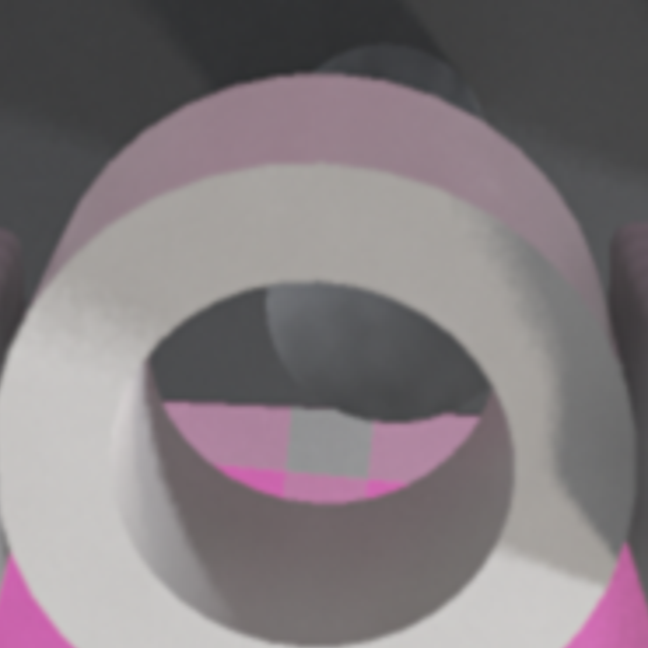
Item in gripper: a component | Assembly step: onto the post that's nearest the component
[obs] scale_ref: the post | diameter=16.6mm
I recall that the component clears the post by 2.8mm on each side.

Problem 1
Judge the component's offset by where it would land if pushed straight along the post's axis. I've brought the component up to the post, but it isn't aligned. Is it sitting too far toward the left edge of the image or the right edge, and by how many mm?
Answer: The left edge, 5 mm
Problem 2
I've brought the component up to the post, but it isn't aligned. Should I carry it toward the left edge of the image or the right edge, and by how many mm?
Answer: The right edge, 5 mm
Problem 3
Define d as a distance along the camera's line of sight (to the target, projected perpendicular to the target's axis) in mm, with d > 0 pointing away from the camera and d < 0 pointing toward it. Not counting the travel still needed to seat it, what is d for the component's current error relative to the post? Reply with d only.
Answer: 1
